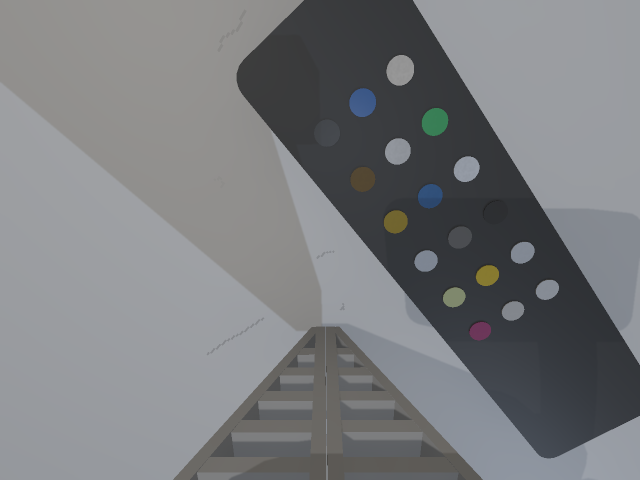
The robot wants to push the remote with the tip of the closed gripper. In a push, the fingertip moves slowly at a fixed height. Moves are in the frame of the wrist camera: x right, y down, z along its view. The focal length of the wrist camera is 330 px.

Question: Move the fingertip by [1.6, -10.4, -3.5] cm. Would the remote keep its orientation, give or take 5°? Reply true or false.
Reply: false

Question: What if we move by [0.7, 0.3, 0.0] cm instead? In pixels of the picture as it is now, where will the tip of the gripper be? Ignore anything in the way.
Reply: [343, 354]

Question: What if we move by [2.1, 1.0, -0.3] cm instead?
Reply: [383, 374]
